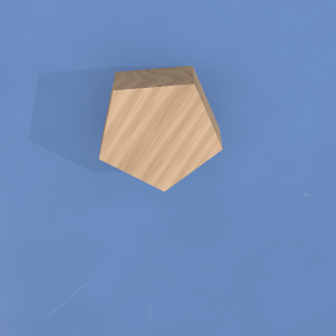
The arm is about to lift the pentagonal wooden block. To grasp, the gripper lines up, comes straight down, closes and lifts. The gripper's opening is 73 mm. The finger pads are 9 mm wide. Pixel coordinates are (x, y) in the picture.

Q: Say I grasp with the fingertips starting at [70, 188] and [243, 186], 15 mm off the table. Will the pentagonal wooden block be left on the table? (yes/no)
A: yes
